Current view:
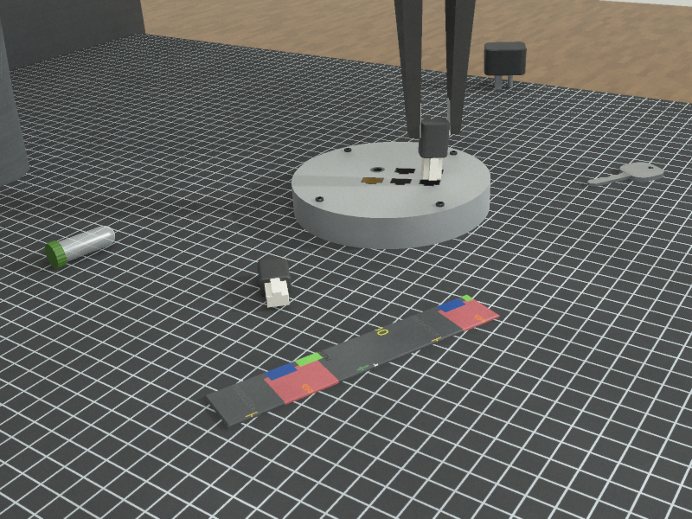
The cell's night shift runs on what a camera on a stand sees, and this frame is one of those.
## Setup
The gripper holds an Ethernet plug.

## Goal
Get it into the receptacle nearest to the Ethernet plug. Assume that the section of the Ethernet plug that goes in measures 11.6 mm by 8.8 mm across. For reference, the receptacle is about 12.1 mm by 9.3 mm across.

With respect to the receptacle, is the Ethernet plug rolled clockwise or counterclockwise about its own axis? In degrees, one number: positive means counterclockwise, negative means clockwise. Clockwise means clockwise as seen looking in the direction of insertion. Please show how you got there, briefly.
Across its bottom, its midline runs from (421, 177) to (439, 176)
Matched to the receptacle, that would run from (421, 176) to (440, 178)
So it's rolled about 20° counterclockwise
So: 20
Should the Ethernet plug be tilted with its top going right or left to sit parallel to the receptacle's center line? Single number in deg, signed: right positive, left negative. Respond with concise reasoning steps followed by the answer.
Bottom at (430, 177)
30 mm back along its center line: (434, 131)
If it were straight, that would be at (430, 131)
The difference has a component of 3.5 px right
At about 1.64 px/mm, that's 3.5 / 1.64 = 2.1 mm
Its top leans asin(2.1 / 30) = 4° that way, so its bottom points left
So: -4
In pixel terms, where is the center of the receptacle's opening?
(429, 182)
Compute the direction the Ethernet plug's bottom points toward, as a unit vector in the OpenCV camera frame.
[-0.02, 0.88, 0.48]
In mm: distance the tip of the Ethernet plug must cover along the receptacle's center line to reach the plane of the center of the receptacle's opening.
3.6 mm
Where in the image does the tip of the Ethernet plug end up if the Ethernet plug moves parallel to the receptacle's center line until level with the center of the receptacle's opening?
(430, 182)
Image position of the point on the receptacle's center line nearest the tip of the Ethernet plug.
(429, 176)
